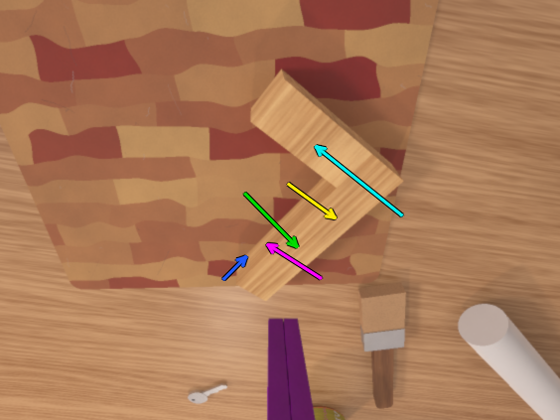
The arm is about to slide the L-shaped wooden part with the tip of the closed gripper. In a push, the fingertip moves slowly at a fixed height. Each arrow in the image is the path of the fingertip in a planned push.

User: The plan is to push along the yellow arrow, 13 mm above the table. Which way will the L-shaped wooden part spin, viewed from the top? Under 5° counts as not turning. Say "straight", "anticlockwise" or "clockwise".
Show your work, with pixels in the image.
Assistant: The push goes from (288, 184) to (334, 217).
In the image, it goes mostly right.
The center of mass is at (309, 198).
The push's line passes through the center of mass.
Pushing right, through the center of mass, slides it with almost no turn.
Answer: straight
